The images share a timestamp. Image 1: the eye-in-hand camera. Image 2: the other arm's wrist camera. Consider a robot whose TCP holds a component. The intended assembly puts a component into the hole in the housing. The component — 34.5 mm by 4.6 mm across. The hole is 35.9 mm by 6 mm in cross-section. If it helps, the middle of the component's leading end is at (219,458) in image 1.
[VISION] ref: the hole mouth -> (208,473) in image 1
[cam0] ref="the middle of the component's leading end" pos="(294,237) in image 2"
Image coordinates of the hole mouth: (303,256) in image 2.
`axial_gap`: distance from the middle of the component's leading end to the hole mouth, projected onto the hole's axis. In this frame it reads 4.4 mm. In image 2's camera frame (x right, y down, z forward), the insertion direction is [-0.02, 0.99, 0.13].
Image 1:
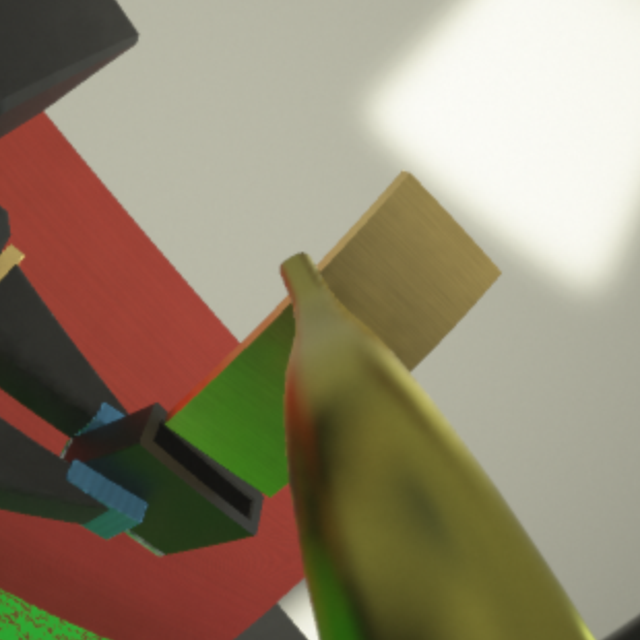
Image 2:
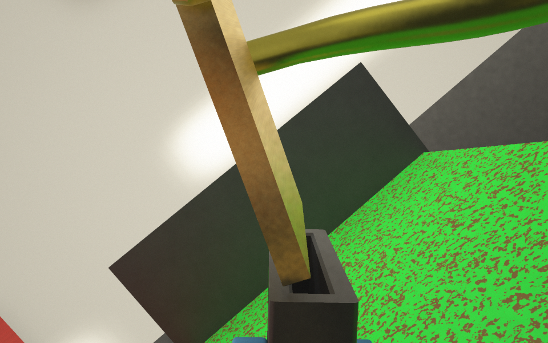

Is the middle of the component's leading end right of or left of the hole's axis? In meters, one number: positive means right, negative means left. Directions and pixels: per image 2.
-0.0019
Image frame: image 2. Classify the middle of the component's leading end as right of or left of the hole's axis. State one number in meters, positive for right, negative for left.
-0.0019
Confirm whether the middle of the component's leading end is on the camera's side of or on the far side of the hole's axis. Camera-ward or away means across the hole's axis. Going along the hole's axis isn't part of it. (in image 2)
camera's side
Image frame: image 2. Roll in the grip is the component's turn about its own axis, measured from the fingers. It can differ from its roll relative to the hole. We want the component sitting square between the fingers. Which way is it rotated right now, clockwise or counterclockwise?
Right now it's rotated clockwise, by 6.2°.
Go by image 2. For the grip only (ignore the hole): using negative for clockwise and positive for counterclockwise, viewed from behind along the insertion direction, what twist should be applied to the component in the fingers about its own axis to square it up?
6.2°
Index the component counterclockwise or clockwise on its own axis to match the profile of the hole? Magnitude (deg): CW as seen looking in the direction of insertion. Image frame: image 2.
counterclockwise, 3.0°
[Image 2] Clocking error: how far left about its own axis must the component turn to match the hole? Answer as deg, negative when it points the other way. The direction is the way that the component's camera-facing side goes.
-3.0
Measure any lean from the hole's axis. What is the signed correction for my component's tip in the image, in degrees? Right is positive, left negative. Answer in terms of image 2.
-19.7°
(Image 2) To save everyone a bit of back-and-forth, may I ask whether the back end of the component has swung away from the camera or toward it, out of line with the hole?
Toward
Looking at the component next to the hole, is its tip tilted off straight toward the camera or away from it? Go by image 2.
Its tip is tilted off away from the camera.
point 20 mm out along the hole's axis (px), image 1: (273,450)
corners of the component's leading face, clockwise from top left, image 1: (165,414), (268,487), (269,498), (164,424)
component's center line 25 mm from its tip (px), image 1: (293,392)
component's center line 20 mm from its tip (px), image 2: (260,142)
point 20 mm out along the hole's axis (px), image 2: (306,157)
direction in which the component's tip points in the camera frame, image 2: [0.33, 0.91, 0.26]
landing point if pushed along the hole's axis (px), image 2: (293,259)
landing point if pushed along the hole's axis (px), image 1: (205,463)
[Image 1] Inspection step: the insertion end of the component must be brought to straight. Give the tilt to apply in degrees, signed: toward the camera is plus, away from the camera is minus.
-10.1°
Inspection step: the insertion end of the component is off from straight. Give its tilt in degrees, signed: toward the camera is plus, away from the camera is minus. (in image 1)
10.1°
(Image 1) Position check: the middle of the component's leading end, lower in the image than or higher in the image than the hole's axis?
higher
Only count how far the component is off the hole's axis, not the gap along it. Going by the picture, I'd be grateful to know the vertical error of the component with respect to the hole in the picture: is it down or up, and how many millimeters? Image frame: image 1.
Up, 2.6 mm
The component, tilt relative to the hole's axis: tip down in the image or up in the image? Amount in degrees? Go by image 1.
down, 19.6°
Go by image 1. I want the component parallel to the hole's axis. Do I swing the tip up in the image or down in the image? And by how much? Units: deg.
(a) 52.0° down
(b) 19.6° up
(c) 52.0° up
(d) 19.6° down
b
